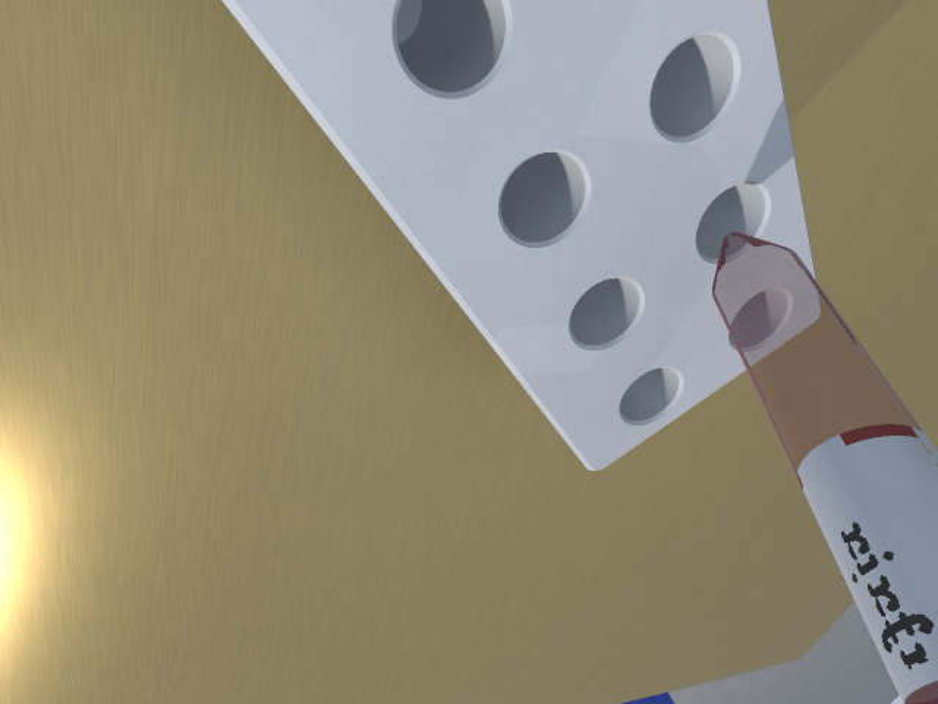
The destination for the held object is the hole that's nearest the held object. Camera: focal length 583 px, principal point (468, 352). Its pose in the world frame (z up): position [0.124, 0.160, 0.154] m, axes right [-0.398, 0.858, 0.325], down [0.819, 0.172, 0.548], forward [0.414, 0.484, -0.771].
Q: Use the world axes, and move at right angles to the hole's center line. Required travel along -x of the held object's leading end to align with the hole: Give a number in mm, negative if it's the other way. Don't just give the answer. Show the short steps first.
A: Move toward the bottom of the picture ≈ -2.8 mm, along [1.00, -0.08, 0.00]
Move to the far side ≈ 5.4 mm, along [0.08, 1.00, 0.00]
x: -2.8 × 1.0 + 5.4 × 0.08 = -2.4 mm
Answer: 2.4
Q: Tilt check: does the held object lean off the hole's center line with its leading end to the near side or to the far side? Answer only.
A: far side
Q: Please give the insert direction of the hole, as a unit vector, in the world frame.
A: [0.00, 0.00, -1.00]
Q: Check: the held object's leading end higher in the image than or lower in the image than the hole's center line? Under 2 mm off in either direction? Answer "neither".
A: lower
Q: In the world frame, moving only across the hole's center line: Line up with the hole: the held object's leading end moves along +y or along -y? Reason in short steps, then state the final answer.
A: Move toward the bottom of the picture ≈ -2.8 mm, along [1.00, -0.08, 0.00]
Move to the far side ≈ 5.4 mm, along [0.08, 1.00, 0.00]
y: -2.8 × -0.08 + 5.4 × 1.0 = 5.6 mm
Answer: +y
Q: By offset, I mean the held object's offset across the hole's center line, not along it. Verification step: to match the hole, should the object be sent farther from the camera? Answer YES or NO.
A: YES
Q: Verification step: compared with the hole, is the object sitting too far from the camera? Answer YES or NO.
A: NO
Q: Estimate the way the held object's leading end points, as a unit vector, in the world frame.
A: [-0.26, 0.26, -0.93]
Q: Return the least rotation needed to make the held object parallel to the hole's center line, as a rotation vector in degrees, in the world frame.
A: [-15, -15, 0]
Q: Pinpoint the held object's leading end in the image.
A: (732, 240)
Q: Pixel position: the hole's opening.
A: (733, 224)
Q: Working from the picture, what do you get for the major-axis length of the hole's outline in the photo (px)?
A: 87
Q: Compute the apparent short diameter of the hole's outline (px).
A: 54
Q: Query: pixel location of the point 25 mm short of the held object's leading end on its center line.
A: (778, 318)
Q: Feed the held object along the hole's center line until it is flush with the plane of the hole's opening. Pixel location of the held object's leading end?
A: (710, 226)
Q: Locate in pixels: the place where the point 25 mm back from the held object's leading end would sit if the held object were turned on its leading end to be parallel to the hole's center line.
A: (831, 299)
